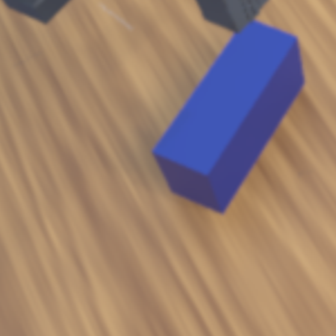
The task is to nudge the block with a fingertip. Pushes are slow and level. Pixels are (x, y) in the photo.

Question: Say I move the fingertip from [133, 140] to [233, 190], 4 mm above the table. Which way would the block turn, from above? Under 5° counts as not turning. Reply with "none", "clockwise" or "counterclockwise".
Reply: counterclockwise
